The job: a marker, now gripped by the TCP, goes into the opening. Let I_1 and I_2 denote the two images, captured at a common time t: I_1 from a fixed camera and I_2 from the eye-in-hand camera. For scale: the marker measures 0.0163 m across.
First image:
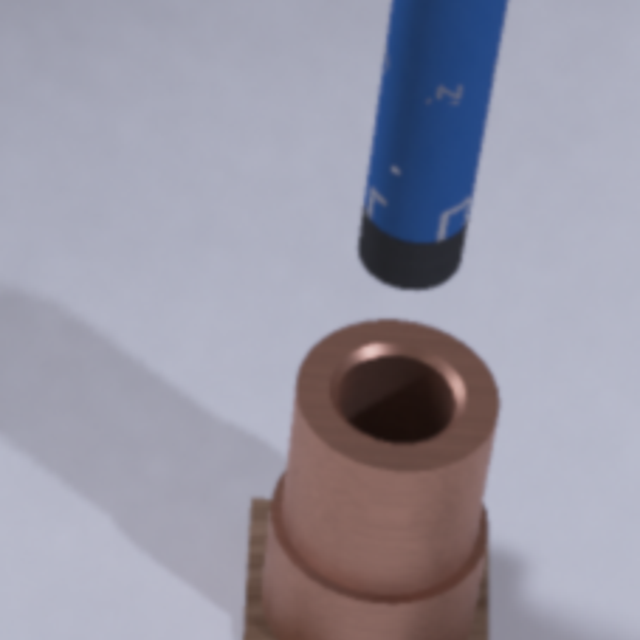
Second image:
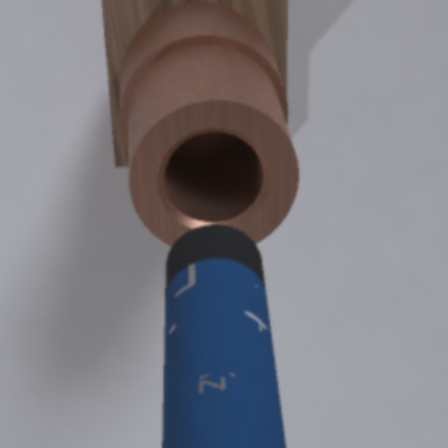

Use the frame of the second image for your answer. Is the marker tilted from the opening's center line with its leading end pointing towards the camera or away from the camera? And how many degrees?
towards, 0.1°

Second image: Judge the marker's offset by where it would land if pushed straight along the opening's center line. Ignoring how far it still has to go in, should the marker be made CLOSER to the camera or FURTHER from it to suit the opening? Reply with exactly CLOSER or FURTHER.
FURTHER

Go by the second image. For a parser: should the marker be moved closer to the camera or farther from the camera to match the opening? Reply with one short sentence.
It should be moved farther from the camera.

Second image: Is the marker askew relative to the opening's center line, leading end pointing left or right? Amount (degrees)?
right, 2.4°

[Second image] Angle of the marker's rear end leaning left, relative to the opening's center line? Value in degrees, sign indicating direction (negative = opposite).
2.4

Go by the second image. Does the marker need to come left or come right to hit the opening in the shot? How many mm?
Right, 2.3 mm
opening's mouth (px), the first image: (397, 393)
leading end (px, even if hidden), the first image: (408, 255)
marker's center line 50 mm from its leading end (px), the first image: (444, 32)
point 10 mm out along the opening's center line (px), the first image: (403, 354)
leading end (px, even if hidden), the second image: (213, 264)
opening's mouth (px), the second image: (214, 181)
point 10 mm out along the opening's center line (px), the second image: (217, 203)
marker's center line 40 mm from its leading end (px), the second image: (221, 407)
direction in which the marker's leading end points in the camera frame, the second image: [0.02, -0.53, 0.85]
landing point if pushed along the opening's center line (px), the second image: (201, 174)
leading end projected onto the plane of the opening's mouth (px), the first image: (387, 404)
